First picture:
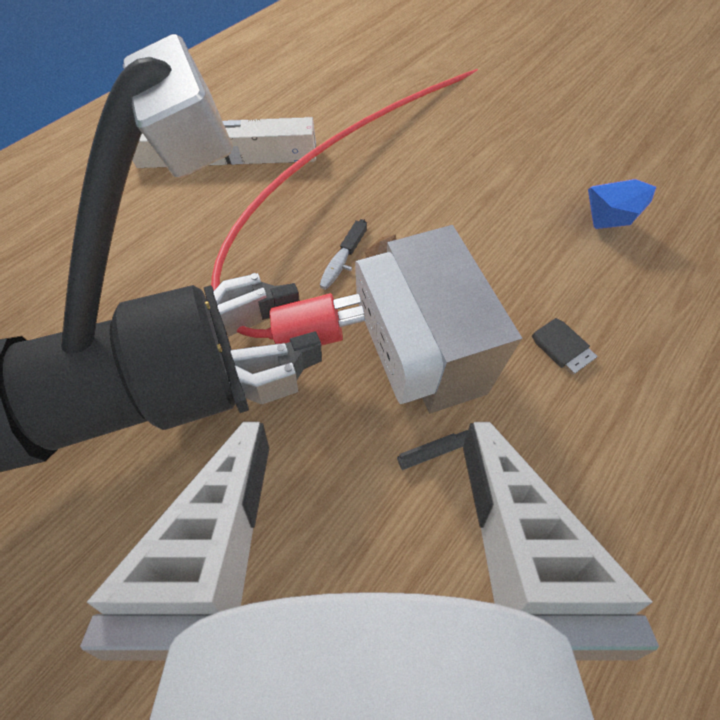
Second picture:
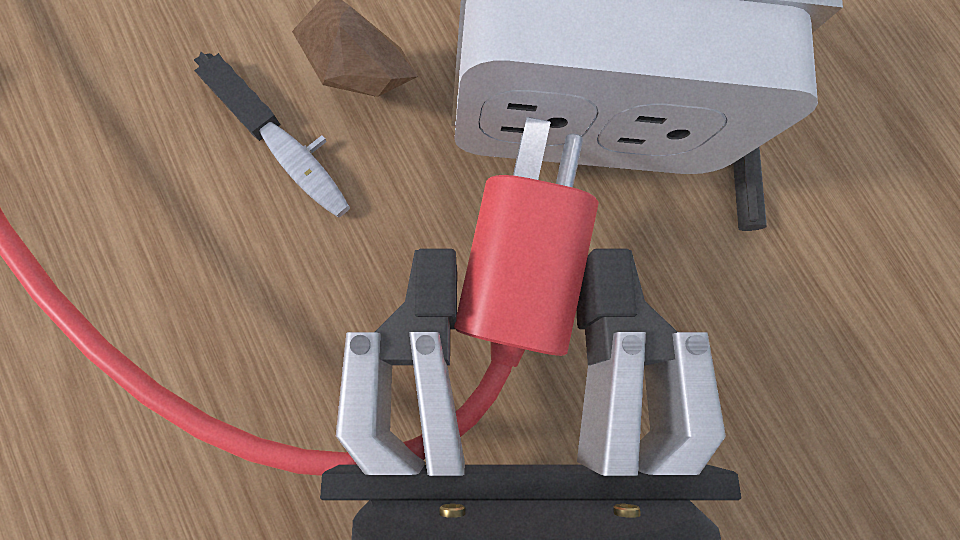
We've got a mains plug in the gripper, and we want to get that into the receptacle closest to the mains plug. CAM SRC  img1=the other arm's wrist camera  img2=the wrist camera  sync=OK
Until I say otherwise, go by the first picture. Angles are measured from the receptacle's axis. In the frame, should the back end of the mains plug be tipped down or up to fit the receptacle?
down

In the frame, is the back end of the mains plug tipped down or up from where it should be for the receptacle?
up

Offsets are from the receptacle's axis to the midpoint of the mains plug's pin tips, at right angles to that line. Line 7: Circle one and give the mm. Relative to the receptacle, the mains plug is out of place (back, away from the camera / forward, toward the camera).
Forward, toward the camera, 4.3 mm

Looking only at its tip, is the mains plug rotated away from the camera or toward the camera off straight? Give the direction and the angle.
Toward the camera, 11°

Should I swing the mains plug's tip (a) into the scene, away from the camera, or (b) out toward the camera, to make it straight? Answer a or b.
a

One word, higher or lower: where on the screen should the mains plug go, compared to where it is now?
higher

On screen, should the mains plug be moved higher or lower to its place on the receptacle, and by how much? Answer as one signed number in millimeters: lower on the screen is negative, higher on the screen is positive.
+2.7 mm

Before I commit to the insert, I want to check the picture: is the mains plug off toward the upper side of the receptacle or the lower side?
It's off toward the lower side in the picture.
